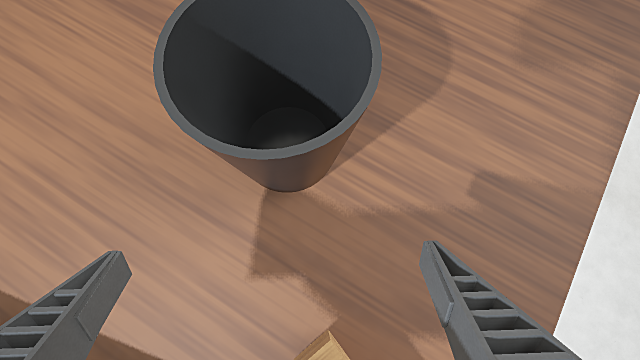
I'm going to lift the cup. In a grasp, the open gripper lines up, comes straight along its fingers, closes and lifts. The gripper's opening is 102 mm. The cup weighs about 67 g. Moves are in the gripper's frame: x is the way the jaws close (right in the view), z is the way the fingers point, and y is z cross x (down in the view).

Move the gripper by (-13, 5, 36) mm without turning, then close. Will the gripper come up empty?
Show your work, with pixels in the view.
Open fingertips: (138, 209) and (366, 202)
Their height above the table: 43 mm
Way in: clear.
Between the pads: nothing. They close 9 mm to the side of it.
Answer: Yes.
